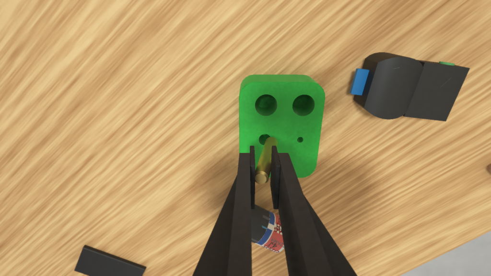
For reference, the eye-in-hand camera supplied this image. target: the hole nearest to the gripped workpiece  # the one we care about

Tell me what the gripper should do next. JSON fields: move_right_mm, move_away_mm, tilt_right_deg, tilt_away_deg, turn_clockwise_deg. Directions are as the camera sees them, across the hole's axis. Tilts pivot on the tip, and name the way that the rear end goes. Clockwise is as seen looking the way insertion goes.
{"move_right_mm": -3.8, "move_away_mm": -0.7, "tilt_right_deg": 12, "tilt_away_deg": 2, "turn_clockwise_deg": 0}
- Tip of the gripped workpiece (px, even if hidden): [271, 141]
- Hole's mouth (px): [264, 139]
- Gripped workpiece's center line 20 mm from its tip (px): [267, 157]
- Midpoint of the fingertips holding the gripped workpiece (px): [262, 165]
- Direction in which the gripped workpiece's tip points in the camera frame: [0.20, -0.42, 0.88]
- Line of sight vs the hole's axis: 24°
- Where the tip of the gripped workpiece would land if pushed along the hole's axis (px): [271, 139]
